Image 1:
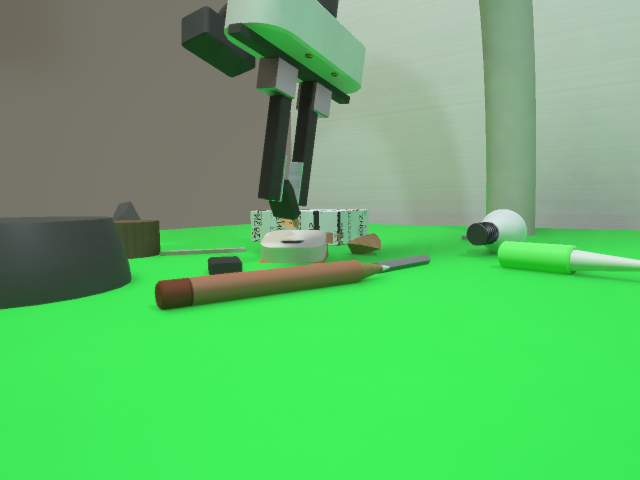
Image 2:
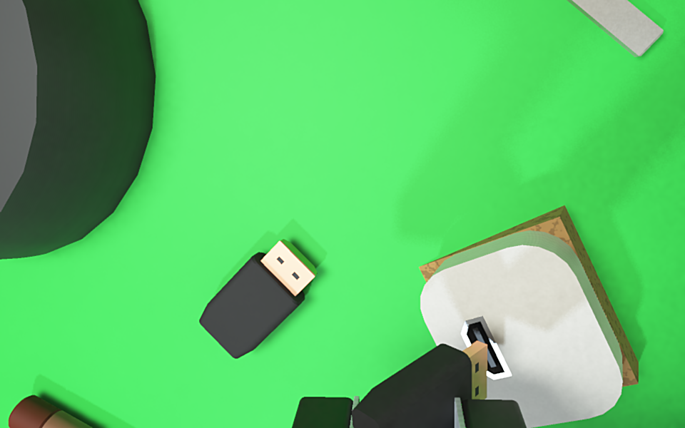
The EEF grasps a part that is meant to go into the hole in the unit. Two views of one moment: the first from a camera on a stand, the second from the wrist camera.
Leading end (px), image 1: (290, 225)
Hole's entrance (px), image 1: (292, 242)
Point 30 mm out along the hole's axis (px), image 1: (289, 201)
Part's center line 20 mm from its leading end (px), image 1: (283, 202)
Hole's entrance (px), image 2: (483, 349)
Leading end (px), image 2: (479, 367)
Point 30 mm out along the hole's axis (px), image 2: (452, 420)
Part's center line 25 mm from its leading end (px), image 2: (408, 420)
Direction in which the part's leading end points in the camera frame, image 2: [0.73, -0.25, 0.63]
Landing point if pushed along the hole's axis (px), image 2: (489, 342)
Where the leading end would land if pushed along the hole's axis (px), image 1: (290, 241)

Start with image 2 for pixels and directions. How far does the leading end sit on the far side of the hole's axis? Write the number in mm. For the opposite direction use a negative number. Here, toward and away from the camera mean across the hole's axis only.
-2.5

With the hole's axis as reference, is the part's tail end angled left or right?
Left

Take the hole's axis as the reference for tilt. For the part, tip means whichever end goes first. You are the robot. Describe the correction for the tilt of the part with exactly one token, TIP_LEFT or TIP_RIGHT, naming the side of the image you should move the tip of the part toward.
TIP_LEFT

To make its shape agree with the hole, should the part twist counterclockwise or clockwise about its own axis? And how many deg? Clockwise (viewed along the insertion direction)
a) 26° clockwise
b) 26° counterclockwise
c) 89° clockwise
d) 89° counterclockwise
b

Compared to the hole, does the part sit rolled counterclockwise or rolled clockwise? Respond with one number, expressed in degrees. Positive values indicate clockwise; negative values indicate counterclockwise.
26

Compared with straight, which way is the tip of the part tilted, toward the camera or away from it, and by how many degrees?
Toward the camera, 9°

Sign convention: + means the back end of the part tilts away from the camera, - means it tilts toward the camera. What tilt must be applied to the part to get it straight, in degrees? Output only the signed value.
-9

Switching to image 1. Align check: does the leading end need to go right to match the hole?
Yes

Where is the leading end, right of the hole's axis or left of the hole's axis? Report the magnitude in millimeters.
Left, 0.9 mm
